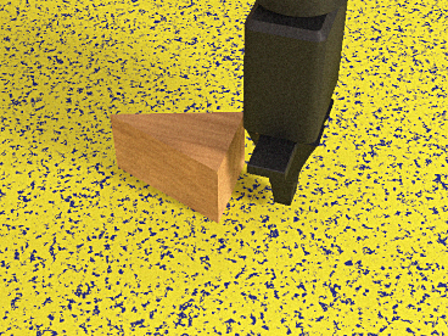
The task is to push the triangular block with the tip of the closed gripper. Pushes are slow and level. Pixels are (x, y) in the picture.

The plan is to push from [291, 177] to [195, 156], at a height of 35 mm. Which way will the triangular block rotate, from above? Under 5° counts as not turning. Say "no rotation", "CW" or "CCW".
CW
